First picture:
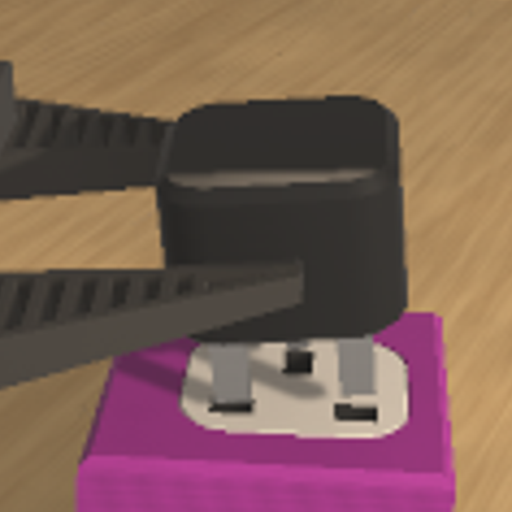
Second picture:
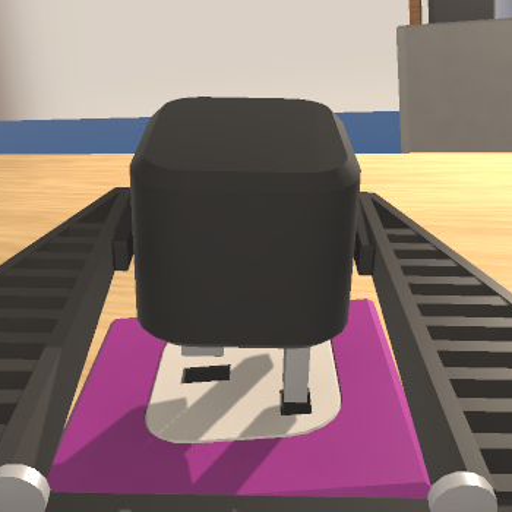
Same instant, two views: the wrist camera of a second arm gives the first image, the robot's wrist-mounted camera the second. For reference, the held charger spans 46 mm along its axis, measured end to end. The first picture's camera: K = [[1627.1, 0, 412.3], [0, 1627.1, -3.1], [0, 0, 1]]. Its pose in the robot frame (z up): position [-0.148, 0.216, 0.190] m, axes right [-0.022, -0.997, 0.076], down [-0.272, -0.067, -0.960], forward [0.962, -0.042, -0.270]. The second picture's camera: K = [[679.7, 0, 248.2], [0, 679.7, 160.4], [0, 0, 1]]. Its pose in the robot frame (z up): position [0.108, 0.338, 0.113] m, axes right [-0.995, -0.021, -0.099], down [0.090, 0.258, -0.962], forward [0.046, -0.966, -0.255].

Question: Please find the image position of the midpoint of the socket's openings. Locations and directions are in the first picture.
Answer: (296, 382)

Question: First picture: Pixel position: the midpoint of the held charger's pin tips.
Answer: (298, 361)

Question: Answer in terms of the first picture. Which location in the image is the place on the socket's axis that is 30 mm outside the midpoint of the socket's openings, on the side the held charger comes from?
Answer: (306, 231)

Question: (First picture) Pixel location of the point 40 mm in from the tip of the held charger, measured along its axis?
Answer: (281, 168)

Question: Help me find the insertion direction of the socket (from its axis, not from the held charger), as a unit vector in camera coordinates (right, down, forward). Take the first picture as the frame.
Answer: [-0.08, 0.96, 0.27]

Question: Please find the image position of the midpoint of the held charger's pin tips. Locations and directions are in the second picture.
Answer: (241, 352)

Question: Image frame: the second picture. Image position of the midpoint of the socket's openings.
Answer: (244, 371)

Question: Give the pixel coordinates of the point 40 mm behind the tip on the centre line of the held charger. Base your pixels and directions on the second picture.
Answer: (245, 160)

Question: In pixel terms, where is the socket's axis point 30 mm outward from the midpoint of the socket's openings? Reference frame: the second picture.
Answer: (227, 226)

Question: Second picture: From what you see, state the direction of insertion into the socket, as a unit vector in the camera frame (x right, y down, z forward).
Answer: [0.10, 0.96, 0.25]

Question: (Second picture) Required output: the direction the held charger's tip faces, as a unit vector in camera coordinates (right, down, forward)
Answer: [-0.02, 0.93, 0.37]

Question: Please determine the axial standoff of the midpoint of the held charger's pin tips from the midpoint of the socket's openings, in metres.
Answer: 0.0041 m

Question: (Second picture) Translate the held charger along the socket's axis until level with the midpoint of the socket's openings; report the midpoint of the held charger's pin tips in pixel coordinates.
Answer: (244, 371)

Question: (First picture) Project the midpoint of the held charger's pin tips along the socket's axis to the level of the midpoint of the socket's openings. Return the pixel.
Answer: (296, 382)

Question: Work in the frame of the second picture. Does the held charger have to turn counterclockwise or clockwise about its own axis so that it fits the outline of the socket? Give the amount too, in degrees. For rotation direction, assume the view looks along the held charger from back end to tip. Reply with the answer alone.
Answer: clockwise, 0.8°

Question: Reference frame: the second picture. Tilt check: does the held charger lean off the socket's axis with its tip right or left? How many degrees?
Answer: left, 6.3°

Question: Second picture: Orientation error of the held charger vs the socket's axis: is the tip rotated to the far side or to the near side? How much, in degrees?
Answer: far side, 7.7°

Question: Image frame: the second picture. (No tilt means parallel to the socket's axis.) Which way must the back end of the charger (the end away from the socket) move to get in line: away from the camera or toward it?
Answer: Away from the camera

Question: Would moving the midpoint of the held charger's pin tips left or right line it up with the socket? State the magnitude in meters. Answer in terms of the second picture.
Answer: 0.0000 m
